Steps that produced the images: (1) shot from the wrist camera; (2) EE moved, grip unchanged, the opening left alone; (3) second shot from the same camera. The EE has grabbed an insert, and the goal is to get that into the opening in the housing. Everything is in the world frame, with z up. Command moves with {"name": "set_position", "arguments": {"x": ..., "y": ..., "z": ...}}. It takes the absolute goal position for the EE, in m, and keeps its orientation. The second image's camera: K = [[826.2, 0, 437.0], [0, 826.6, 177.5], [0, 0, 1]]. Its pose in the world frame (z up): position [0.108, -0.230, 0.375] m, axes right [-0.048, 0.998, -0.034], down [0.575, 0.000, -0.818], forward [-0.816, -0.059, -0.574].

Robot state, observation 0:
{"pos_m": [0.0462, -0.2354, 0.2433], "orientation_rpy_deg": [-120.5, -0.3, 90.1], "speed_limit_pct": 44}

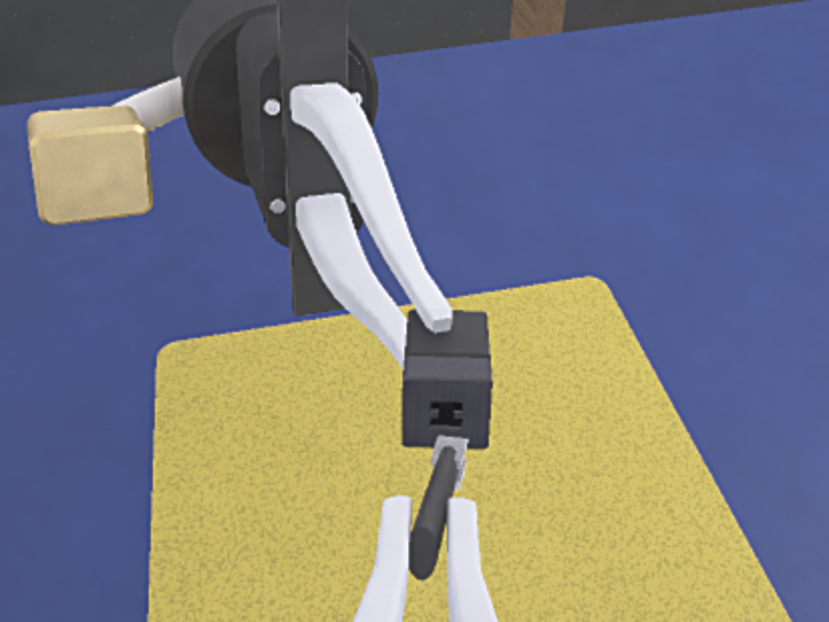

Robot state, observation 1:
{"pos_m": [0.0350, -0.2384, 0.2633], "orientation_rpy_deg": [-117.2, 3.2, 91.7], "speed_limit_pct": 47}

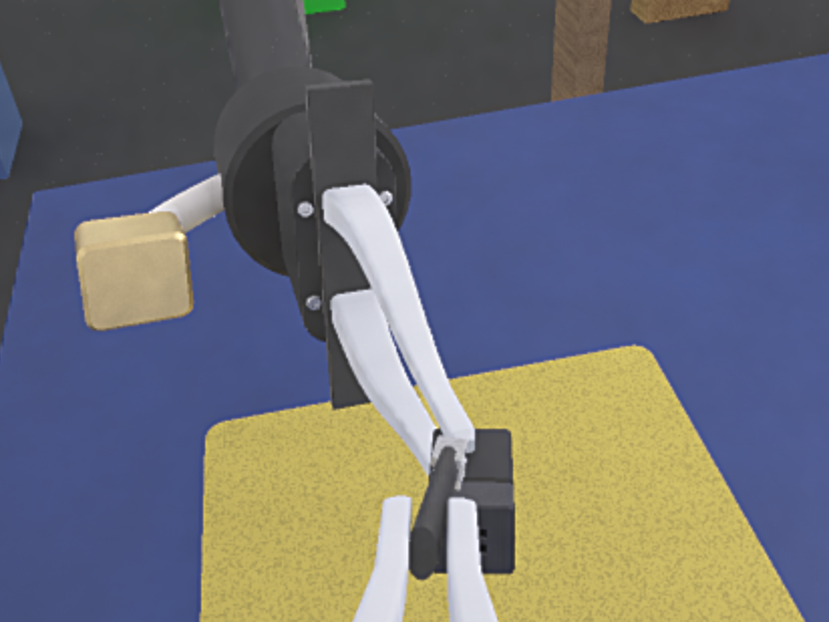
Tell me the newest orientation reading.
[-117.2, 3.2, 91.7]
